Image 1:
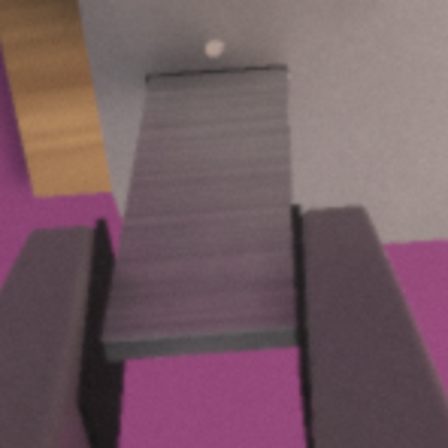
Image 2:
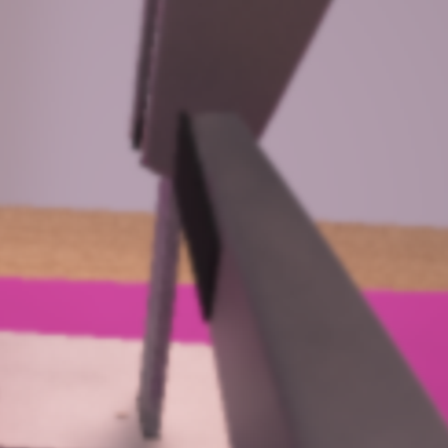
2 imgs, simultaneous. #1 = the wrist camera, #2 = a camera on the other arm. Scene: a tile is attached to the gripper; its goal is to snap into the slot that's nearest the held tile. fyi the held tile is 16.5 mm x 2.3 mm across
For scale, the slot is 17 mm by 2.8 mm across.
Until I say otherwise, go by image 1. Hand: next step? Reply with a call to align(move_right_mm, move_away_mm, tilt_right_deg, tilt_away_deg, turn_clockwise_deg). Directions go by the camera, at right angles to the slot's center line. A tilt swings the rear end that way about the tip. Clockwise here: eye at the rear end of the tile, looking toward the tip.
align(-0.2, 0.0, 0, 0, 0)
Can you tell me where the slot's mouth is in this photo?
(217, 80)
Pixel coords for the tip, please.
(219, 81)
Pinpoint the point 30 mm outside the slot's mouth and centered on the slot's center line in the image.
(209, 204)
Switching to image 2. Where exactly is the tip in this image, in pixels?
(148, 416)
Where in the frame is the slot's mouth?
(148, 417)
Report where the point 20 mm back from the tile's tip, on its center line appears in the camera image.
(161, 296)
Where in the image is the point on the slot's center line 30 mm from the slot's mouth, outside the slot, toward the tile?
(167, 234)
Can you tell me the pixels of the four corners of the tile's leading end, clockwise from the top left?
(137, 396), (151, 397), (159, 437), (144, 436)
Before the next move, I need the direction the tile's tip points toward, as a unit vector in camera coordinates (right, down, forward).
[-0.07, 0.97, 0.22]
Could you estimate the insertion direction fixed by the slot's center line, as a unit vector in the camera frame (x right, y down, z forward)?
[-0.07, 0.97, 0.21]
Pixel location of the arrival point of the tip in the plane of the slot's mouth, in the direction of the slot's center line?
(148, 417)
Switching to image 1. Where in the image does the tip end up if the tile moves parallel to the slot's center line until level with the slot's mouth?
(219, 80)
